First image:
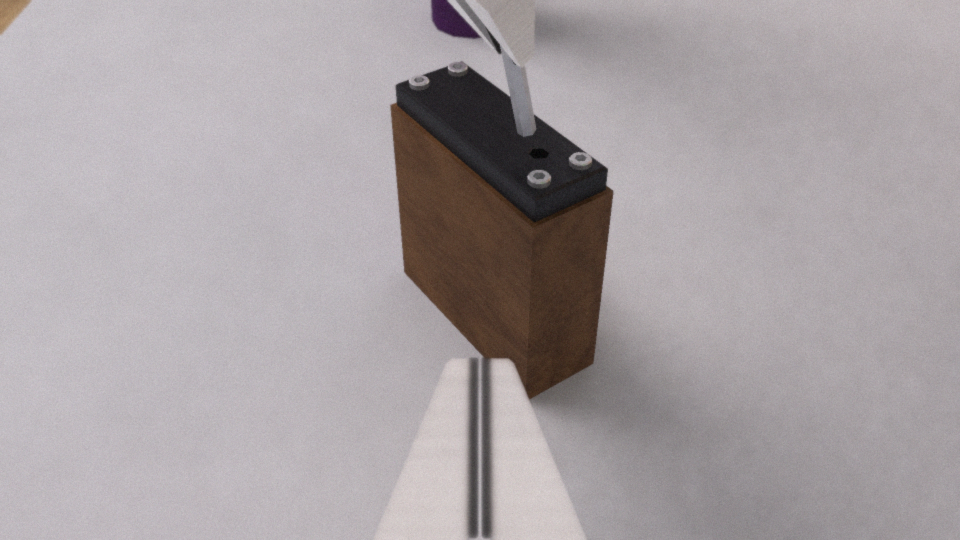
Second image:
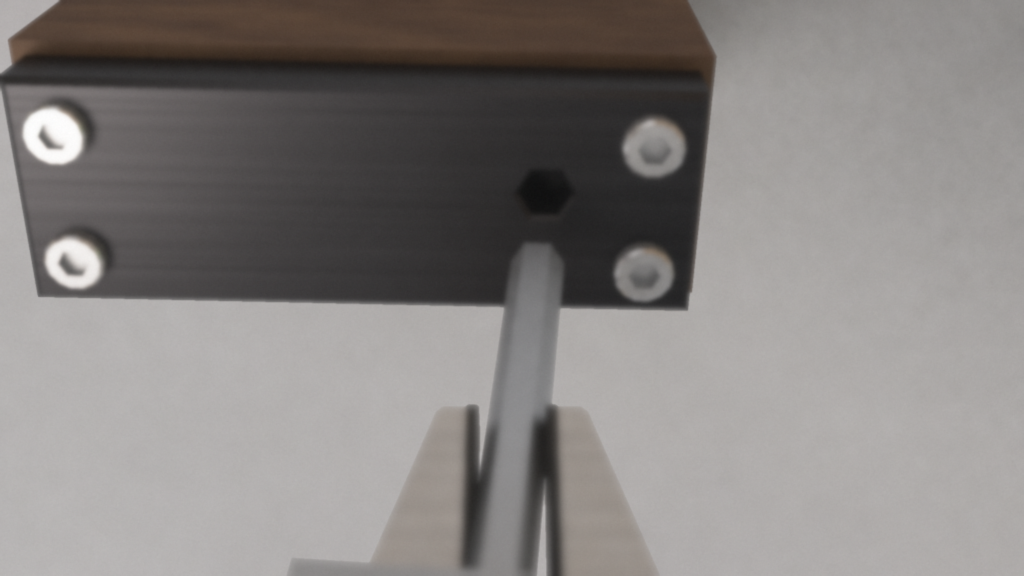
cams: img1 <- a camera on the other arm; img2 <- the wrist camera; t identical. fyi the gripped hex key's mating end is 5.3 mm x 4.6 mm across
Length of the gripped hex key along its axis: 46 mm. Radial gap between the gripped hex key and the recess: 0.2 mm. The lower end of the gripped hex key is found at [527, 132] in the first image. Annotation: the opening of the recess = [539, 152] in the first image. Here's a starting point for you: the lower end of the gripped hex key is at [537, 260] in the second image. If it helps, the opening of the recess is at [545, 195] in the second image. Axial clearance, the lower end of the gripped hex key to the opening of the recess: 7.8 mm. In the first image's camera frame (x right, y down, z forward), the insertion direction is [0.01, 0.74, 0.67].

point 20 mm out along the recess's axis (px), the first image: [541, 90]
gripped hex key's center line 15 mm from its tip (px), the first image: [518, 85]
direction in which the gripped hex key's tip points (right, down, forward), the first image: [0.19, 0.71, 0.68]
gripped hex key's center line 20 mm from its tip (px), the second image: [522, 392]
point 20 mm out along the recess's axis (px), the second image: [550, 281]
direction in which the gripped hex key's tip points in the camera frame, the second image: [0.09, -0.60, 0.80]
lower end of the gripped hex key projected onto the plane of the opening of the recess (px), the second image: [536, 228]
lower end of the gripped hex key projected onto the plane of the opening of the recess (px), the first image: [526, 155]

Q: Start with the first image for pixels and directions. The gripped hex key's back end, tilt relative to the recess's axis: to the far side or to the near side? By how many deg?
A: 2 degrees to the near side

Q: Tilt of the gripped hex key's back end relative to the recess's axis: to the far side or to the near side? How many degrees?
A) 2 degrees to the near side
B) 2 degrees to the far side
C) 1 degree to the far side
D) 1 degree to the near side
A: A

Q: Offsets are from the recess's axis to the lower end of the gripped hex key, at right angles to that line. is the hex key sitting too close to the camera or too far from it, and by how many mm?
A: too close to the camera, 1.7 mm

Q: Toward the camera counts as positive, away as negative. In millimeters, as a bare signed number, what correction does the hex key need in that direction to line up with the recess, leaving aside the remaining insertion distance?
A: -1.7

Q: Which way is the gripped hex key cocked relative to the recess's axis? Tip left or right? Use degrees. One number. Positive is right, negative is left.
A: 10

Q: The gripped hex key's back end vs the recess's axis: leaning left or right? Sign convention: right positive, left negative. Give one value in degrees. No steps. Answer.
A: -10

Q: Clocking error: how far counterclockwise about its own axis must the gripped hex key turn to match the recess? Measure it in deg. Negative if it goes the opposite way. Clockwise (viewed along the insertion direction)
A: -1

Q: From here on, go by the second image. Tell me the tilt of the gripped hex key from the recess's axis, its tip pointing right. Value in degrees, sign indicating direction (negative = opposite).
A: 5
